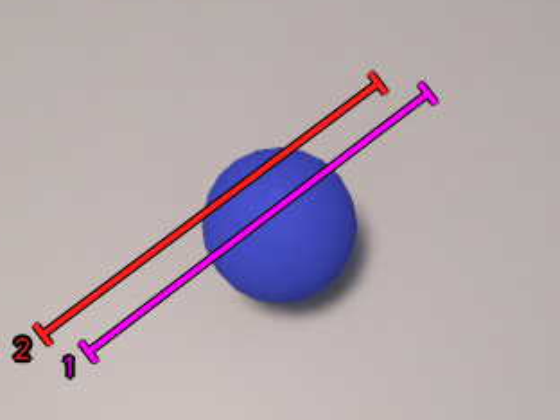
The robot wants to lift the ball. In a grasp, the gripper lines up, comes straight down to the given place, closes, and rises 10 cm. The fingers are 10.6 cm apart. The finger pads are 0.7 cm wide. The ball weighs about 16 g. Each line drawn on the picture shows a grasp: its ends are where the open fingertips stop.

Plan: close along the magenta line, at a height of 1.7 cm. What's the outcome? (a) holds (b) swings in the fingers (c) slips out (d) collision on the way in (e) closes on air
a
